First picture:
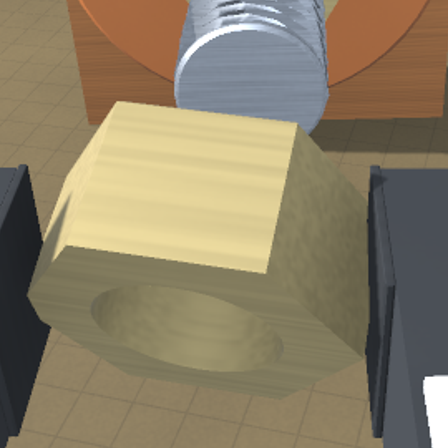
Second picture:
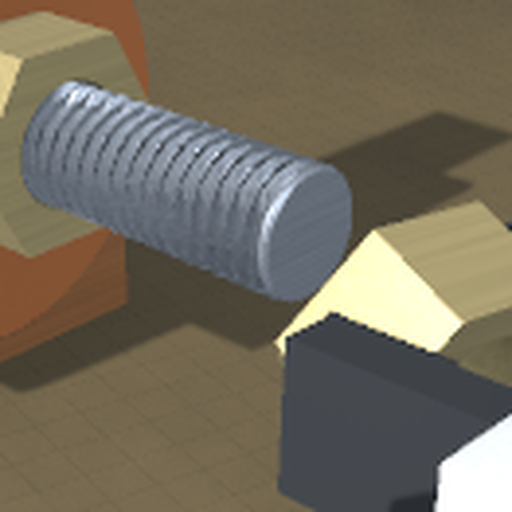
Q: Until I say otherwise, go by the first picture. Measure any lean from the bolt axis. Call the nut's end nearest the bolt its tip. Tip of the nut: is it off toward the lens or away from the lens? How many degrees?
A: Toward the lens, 22°
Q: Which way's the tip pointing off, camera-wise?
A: Toward the camera.
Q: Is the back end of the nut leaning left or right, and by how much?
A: Left, 8°
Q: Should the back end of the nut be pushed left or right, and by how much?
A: Right, 8°
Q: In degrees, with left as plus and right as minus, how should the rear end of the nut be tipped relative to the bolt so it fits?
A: -8°
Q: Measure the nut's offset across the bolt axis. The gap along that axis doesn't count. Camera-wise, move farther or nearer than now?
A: Nearer
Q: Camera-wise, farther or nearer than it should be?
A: Farther
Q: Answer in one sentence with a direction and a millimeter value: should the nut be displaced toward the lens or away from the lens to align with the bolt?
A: It should be displaced 4.7 mm toward the lens.
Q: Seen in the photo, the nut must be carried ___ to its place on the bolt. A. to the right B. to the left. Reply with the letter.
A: A
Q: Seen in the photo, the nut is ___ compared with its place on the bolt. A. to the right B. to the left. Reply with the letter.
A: B
